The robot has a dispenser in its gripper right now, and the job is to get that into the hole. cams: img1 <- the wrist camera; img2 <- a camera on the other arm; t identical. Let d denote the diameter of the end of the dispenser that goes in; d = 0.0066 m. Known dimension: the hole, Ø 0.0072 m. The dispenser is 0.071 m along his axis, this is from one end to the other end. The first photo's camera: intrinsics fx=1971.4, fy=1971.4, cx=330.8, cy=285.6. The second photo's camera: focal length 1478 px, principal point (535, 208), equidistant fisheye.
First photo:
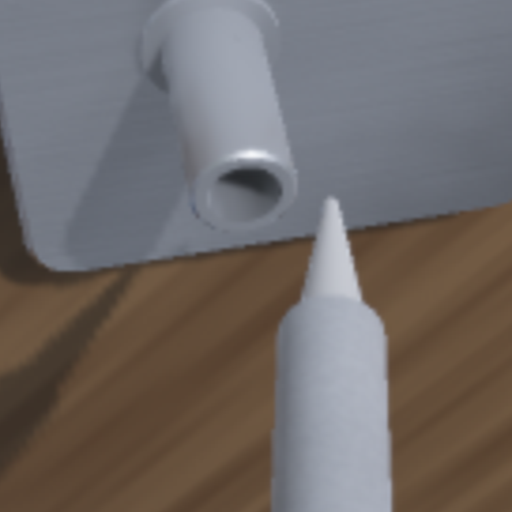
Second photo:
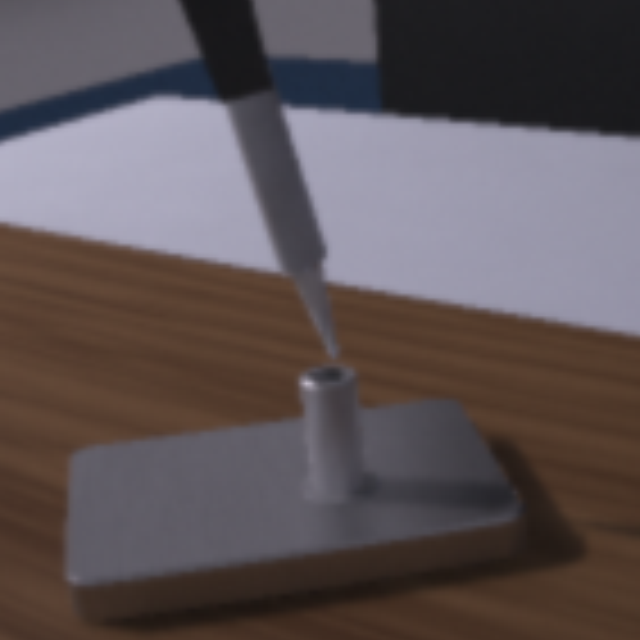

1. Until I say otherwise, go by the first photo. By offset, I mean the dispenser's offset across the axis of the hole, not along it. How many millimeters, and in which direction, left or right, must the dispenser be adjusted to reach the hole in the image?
7.9 mm, left
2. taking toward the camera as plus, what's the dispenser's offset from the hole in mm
-3.6 mm
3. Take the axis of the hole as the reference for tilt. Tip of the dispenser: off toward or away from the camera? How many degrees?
Away, 13.6°
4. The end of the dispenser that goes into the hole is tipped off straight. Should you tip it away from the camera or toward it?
toward
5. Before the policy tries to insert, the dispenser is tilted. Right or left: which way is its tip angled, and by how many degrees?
Right, 8.3 degrees
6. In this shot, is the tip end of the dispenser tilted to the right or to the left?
It's tilted to the right.
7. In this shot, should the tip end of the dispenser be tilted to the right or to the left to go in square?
It should be tilted to the left.
